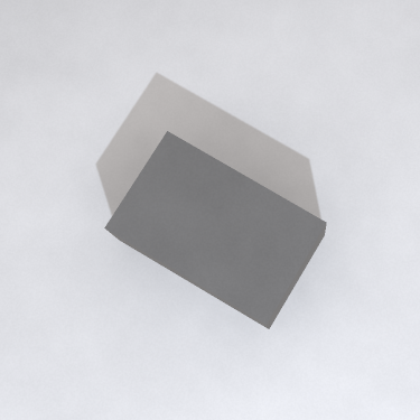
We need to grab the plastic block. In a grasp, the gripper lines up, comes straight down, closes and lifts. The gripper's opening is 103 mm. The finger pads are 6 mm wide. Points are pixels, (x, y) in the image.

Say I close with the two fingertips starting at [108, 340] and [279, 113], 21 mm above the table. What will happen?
It's held firmly, and lifts cleanly.
